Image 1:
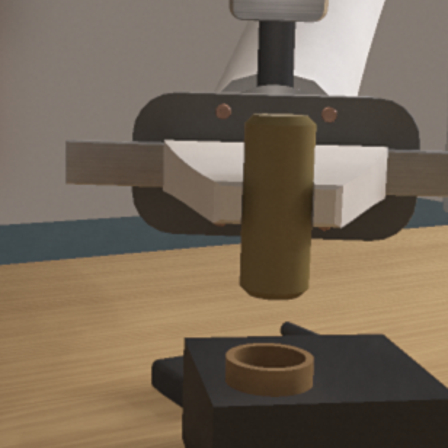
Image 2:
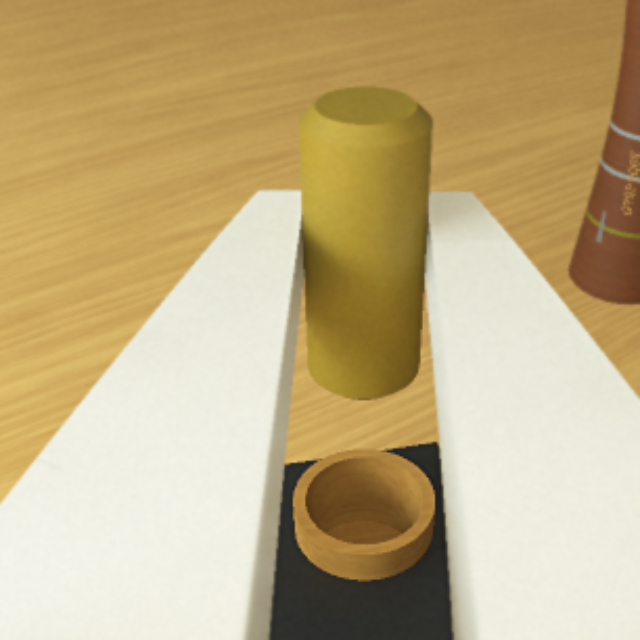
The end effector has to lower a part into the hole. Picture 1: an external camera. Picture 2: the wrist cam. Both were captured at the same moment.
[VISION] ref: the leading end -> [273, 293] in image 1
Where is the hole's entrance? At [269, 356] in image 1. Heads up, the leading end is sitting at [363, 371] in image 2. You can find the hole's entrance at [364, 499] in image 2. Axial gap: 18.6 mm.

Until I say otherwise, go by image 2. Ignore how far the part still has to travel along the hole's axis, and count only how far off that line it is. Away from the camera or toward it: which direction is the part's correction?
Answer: Toward the camera.
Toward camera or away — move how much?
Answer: 9.1 mm toward the camera.
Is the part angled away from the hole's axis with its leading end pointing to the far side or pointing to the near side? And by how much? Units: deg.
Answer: 0°
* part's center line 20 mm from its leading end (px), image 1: [276, 212]
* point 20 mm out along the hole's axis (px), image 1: [272, 279]
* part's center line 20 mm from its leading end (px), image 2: [364, 260]
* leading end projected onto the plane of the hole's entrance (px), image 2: [362, 457]
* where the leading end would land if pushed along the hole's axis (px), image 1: [270, 368]
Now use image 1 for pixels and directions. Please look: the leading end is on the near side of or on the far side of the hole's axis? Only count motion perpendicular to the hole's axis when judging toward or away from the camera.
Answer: near side
